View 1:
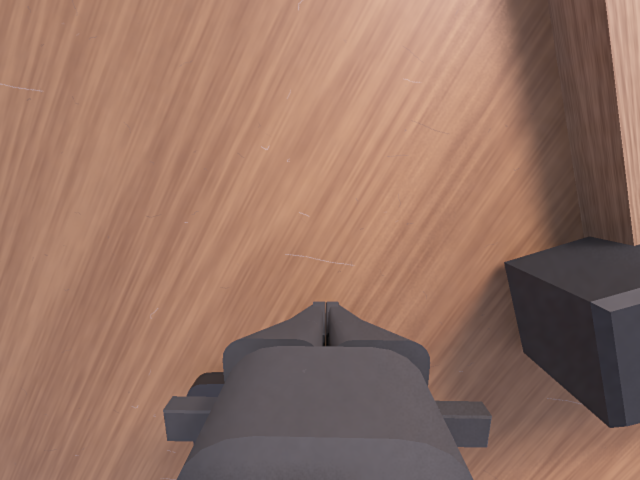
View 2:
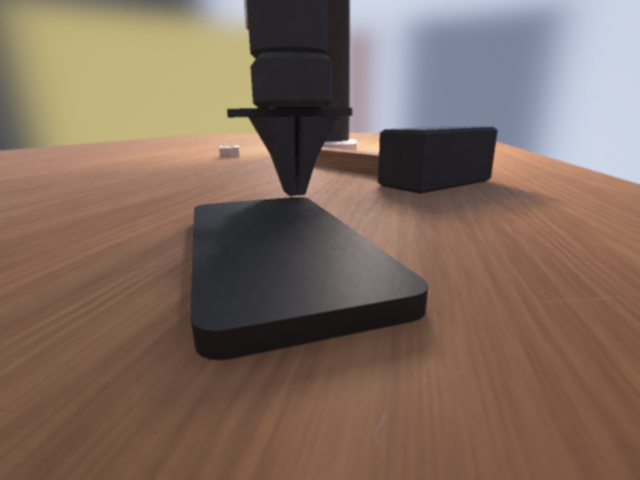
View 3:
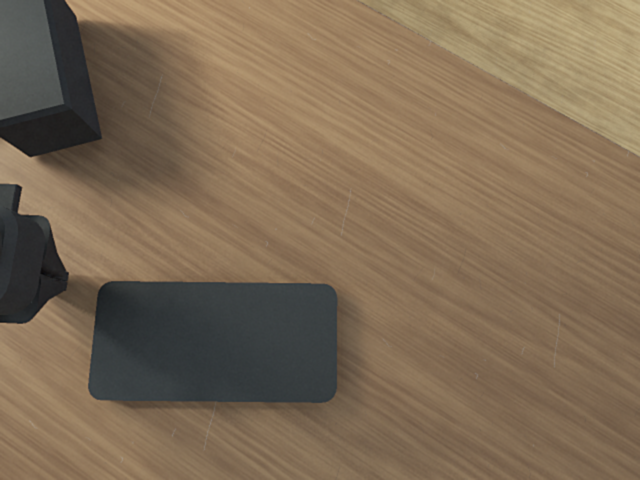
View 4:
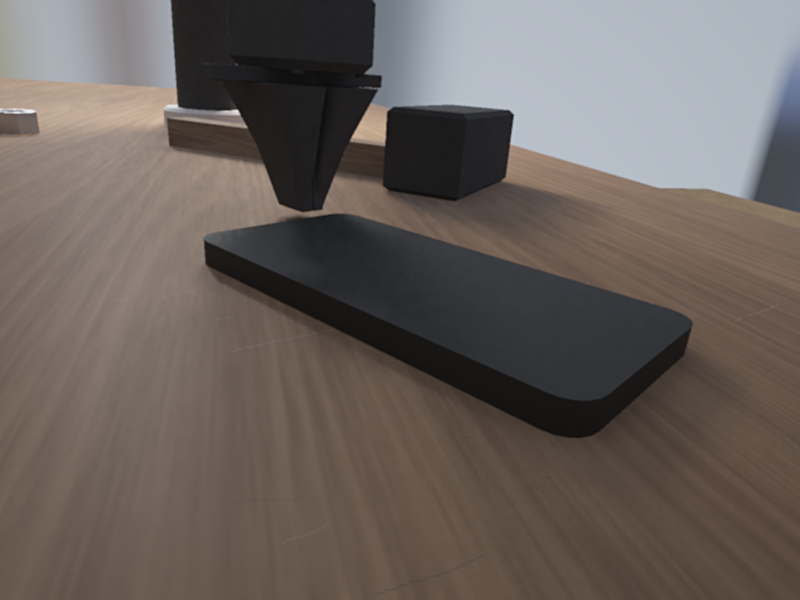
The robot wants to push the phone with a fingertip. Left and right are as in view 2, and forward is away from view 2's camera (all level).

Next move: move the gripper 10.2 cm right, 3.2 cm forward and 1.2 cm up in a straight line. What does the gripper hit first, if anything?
The mallet
